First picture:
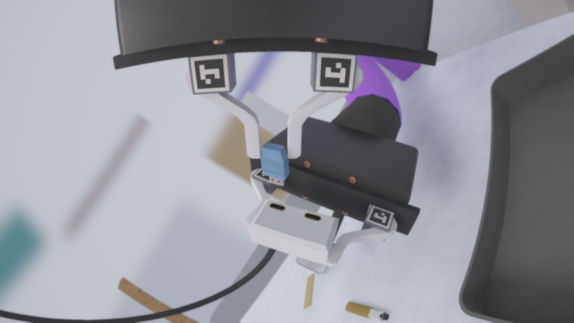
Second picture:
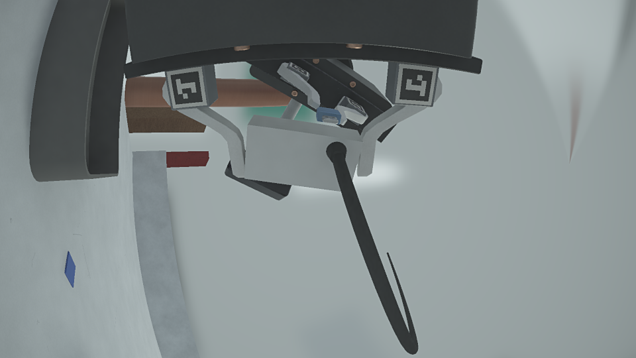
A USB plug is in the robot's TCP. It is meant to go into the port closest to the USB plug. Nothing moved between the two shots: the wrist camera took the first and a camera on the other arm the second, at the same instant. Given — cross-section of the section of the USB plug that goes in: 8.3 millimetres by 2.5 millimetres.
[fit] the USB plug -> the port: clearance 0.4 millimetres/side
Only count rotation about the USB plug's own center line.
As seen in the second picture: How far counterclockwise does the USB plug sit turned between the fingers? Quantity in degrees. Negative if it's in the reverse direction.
24
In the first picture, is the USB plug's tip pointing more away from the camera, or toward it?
away
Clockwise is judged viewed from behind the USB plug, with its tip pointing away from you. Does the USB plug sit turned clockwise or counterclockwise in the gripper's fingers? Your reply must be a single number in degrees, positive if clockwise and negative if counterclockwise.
24
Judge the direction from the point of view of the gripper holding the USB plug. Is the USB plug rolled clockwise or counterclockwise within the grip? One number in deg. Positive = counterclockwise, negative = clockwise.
-24
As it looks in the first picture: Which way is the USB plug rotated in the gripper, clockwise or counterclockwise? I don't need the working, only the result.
clockwise
